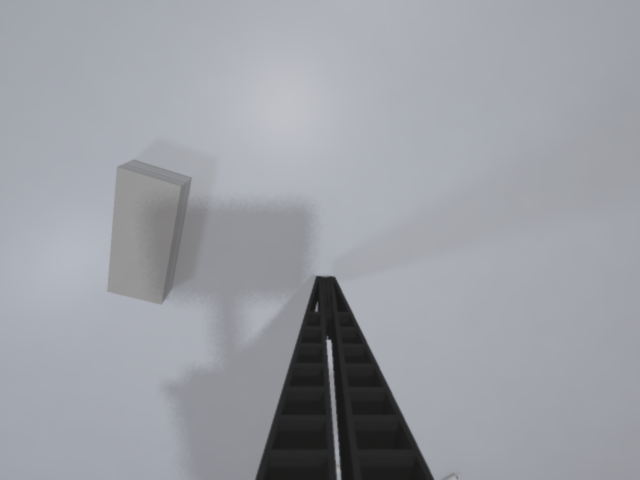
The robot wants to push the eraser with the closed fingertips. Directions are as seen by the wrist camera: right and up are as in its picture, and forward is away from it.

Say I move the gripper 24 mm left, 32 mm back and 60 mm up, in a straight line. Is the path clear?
Yes

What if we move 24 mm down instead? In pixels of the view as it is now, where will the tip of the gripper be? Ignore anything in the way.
(324, 336)

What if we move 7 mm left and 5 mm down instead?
(310, 297)
